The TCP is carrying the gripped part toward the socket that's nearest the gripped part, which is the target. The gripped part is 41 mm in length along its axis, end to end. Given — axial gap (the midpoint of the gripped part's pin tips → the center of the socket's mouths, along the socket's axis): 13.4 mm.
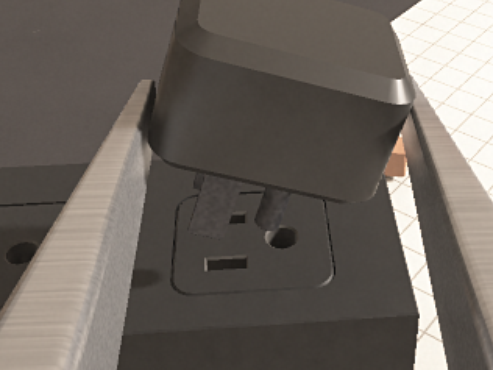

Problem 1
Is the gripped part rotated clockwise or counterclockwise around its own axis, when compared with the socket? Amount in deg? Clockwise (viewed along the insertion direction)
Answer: Clockwise, 2 deg

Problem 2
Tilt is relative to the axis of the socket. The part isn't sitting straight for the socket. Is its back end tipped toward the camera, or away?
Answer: Away

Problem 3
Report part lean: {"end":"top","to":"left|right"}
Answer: {"end":"top","to":"right"}

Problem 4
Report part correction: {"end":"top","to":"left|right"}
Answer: {"end":"top","to":"left"}

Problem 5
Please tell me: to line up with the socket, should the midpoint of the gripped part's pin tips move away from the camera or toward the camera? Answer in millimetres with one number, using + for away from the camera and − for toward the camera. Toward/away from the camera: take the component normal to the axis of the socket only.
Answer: 9
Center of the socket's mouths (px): (252, 238)
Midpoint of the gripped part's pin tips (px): (235, 217)
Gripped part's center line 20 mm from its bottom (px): (265, 128)
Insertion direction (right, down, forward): [-0.02, 0.85, 0.52]
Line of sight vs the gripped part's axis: 52 deg
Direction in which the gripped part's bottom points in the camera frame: [-0.31, 0.84, 0.44]
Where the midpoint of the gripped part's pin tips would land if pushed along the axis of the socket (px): (237, 271)
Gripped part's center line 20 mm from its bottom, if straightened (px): (230, 127)
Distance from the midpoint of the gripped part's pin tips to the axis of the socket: 9 mm
